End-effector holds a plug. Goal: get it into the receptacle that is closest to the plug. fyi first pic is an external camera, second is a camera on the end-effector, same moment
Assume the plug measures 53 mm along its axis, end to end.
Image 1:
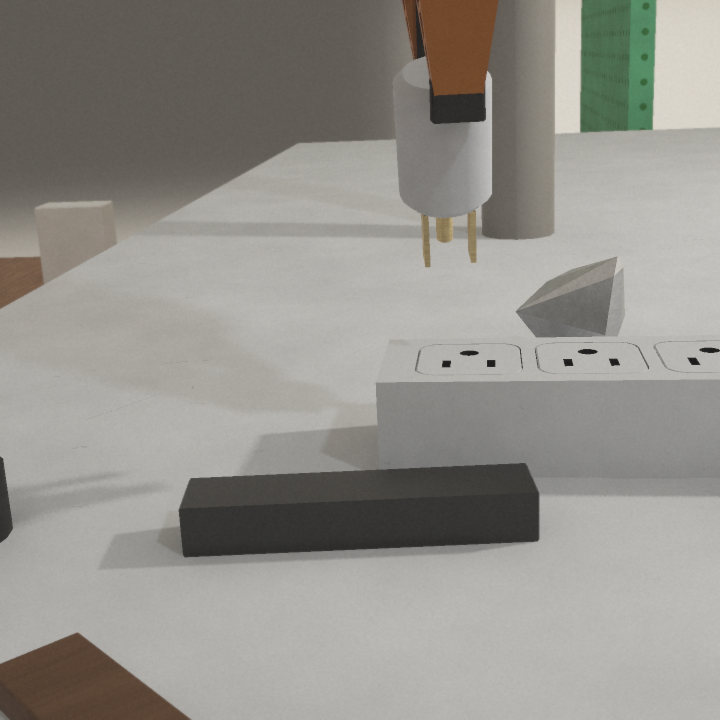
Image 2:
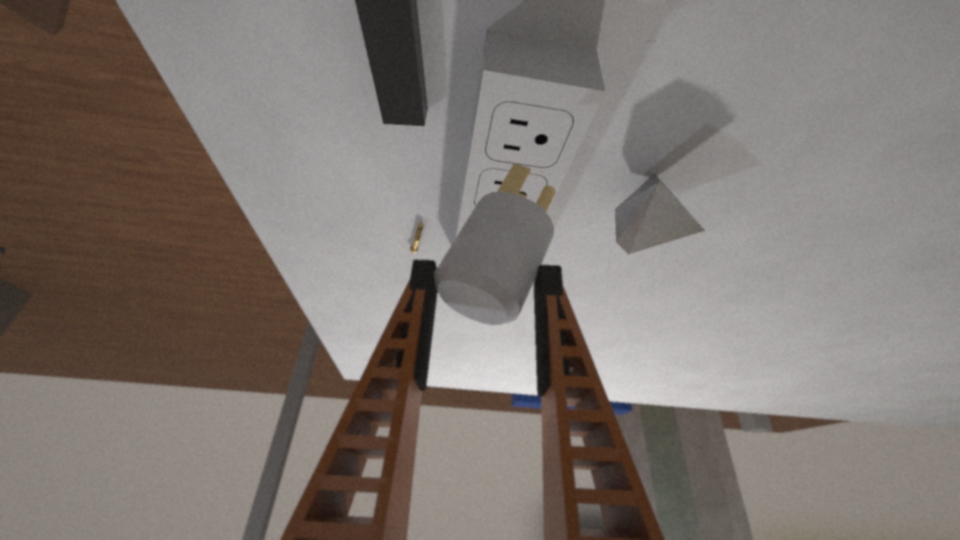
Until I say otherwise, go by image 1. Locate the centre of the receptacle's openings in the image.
(469, 358)
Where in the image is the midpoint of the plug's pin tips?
(447, 250)
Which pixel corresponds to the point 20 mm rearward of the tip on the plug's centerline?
(445, 187)
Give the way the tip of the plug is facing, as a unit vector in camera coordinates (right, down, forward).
[0.08, 0.79, 0.61]
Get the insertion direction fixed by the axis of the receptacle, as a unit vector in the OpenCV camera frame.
[0.05, 0.96, 0.28]
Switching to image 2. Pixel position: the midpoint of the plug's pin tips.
(534, 184)
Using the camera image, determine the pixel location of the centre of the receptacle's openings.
(527, 137)
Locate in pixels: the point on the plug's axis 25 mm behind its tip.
(508, 234)
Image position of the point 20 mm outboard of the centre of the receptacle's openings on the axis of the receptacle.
(528, 172)
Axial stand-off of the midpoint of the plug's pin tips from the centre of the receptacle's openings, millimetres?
32 mm
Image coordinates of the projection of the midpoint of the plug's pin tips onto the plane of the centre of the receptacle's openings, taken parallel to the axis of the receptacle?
(531, 126)
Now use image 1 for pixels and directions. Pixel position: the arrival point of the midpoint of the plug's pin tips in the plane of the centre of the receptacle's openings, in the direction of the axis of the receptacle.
(449, 358)
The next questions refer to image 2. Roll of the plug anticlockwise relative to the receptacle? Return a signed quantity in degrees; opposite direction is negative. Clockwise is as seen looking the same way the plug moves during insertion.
8
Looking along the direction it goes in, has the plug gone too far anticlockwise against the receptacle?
Yes
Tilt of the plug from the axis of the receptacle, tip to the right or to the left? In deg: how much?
21° right
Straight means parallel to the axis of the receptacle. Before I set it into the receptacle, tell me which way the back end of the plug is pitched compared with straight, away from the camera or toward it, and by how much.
Toward the camera by 6°
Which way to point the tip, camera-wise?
Toward the camera.
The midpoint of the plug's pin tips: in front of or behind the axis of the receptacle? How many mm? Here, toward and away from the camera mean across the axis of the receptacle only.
5 mm in front
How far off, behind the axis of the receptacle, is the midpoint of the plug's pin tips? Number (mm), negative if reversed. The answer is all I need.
-5
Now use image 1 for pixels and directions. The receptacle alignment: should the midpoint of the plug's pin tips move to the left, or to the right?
right
